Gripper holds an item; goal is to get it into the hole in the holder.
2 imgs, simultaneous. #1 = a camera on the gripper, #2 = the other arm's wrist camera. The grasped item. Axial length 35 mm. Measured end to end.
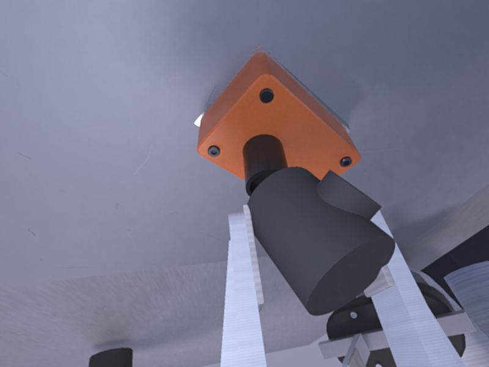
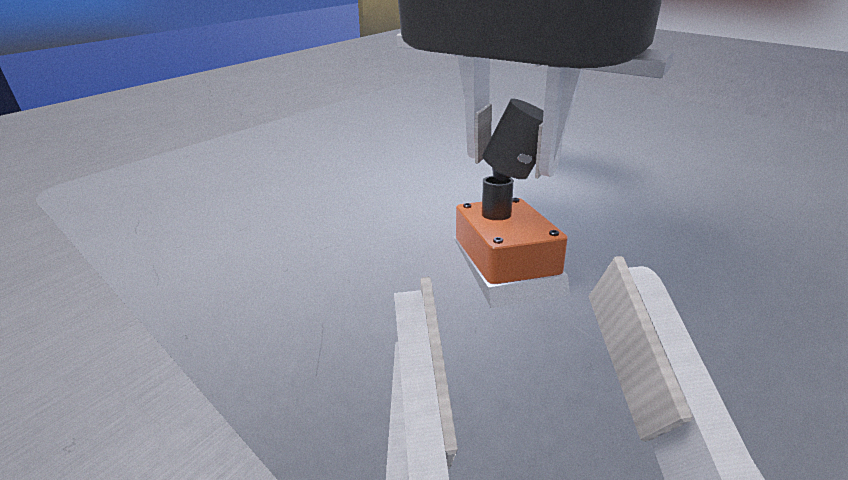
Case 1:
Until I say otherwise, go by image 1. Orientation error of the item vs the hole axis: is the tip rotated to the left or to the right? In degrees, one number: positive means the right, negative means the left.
-24
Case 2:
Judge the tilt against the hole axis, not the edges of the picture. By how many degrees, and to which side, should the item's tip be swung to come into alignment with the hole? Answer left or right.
24 degrees, right
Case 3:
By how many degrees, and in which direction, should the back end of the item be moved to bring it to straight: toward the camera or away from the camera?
4°, away from the camera
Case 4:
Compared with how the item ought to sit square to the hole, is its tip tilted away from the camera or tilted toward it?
Away from the camera
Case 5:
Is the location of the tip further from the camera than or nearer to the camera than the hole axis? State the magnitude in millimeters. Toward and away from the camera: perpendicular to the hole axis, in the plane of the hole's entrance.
0.0 mm
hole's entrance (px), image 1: x=268, y=186
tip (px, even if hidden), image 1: x=270, y=190
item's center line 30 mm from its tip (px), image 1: x=335, y=260
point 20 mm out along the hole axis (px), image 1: x=278, y=240
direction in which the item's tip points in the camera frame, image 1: [-0.44, -0.53, 0.72]
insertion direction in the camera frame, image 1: [-0.06, -0.71, 0.70]
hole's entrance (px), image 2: x=498, y=180
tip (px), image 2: x=498, y=177
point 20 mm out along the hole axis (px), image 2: x=500, y=139
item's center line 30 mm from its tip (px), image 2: x=528, y=122
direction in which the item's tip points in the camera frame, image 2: [-0.38, 0.78, 0.50]
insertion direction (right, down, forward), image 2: [0.02, 0.90, 0.44]
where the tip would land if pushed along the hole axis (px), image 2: x=498, y=180
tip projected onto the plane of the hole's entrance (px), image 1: x=269, y=186
